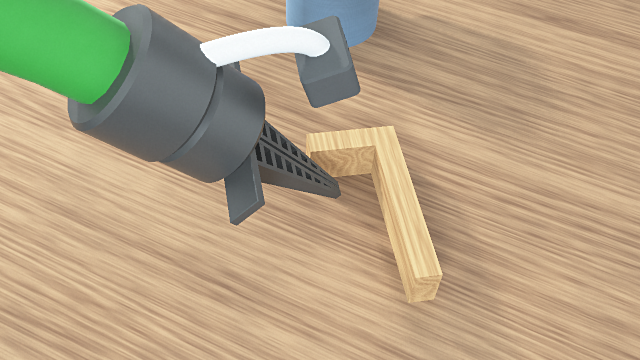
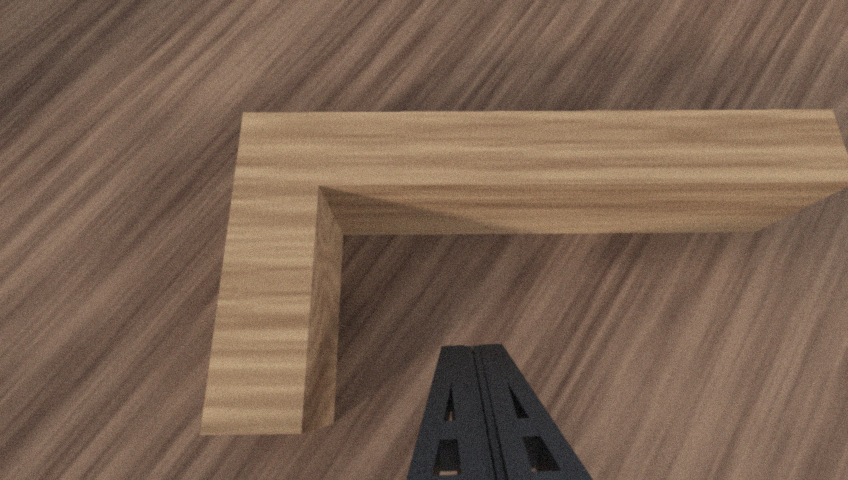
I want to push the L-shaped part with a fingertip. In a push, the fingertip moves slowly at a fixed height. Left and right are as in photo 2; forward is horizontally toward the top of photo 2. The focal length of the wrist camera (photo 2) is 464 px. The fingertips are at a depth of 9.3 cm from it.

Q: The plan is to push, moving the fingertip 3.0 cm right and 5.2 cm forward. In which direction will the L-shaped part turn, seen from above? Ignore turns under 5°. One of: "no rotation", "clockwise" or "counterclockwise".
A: counterclockwise

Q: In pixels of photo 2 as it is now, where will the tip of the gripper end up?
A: (590, 126)

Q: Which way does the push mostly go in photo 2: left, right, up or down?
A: up

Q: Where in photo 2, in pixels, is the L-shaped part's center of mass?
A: (466, 212)
